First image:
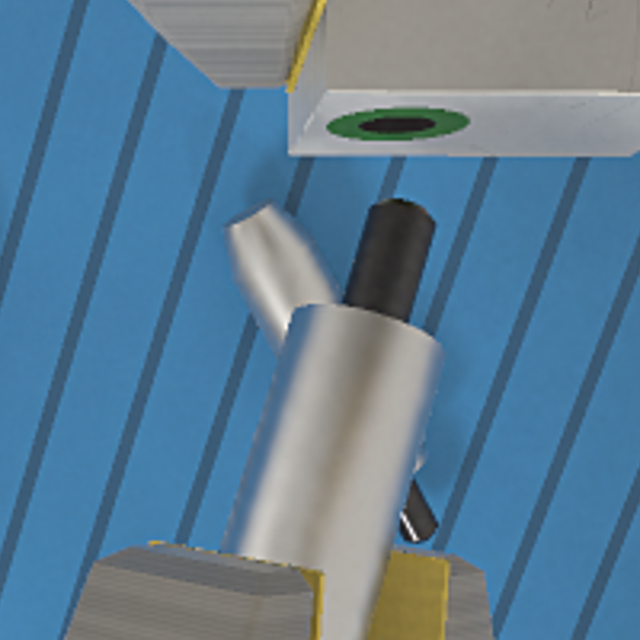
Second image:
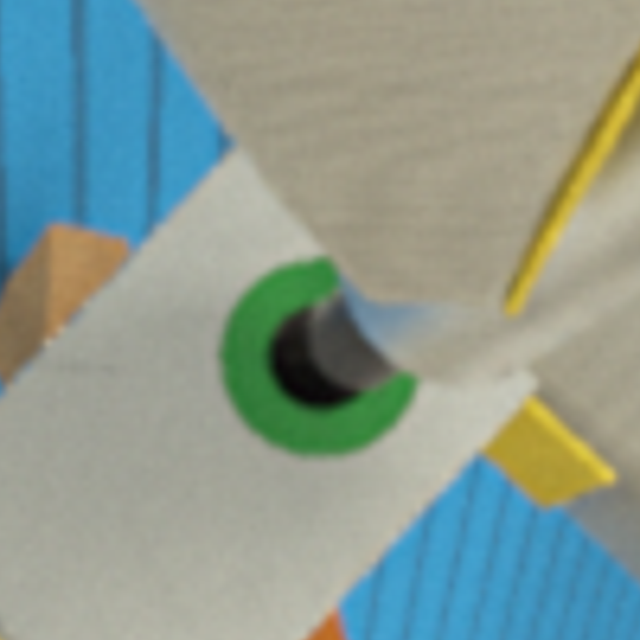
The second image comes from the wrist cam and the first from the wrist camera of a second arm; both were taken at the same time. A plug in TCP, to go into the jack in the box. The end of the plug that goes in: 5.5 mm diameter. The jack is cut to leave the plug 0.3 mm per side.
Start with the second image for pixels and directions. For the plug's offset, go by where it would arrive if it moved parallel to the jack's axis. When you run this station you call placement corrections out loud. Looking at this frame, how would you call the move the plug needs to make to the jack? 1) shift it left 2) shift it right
1
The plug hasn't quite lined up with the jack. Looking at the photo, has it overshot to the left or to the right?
It has overshot to the right.
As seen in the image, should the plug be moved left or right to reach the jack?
Left
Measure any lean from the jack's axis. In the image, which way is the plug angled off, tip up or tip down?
Tip down
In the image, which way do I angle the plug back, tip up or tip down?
Tip up
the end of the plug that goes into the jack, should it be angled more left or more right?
right
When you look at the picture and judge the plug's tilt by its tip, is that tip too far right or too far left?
The tip is too far left.
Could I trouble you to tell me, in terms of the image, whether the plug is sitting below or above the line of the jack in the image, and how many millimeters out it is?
Below, 1 mm
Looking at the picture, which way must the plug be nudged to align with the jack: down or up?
Up
